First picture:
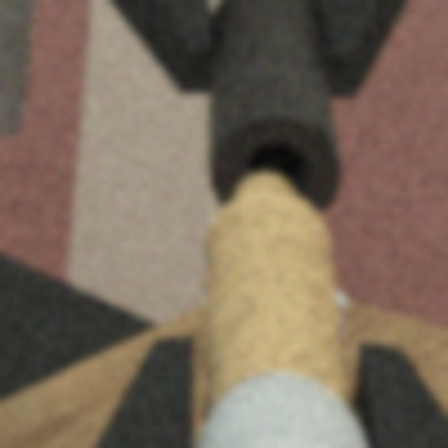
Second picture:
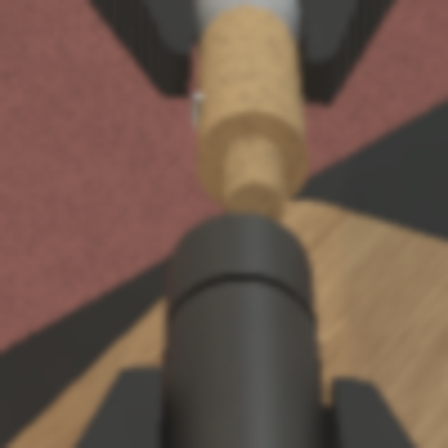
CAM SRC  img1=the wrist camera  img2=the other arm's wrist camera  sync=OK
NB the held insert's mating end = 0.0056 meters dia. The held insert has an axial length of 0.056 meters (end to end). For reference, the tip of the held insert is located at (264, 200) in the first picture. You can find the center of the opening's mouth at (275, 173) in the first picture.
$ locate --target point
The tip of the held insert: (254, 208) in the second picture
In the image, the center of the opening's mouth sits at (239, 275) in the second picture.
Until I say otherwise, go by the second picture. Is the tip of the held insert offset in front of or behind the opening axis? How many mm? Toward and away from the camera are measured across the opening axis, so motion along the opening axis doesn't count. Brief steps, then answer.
The second picture: tip at (254, 208), opening at (239, 275)
The first picture: tip at (264, 200), opening at (275, 173)
Let g be the gap along the axis, d the offset away from the second picture's camera, and s the offset to the right in the second picture
s ≈ 1.6 mm
In the second picture it looks 6.0 mm out along the axis: 0.47 g - 0.88 d + 0.01 s = 6.0
In the first picture it looks 2.4 mm out along the axis: 0.39 g + 0.9 d - 0.2 s = 2.4
Solving: g = 10.2 mm, d = -1.4 mm
Final answer: 1.4 mm in front

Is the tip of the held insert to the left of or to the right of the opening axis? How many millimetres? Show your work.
Tip at (254, 208), opening at (239, 275)
Gap along the axis ≈ 10.2 mm
Pushed straight in, it lands at (256, 261)
Its miss has a component of 18.0 px to the right
Scale that way ≈ 11.52 px/mm
Offset = 18.0 / 11.52 = 1.6 mm
Final answer: 1.6 mm right

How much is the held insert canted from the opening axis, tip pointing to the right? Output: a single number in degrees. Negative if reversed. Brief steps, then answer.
Tip at (254, 208)
50 mm back along its center line: (245, 18)
If it were straight, that would be at (246, 15)
The difference has a component of 0.4 px to the left
At about 8.67 px/mm, that's 0.4 / 8.67 = 0.0 mm
Its rear end leans asin(0.0 / 50) = 0° that way
Final answer: 0
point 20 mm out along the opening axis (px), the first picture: (283, 263)
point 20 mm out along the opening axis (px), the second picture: (236, 176)
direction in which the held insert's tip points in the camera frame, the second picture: [-0.02, 0.36, -0.93]
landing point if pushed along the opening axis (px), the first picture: (261, 158)
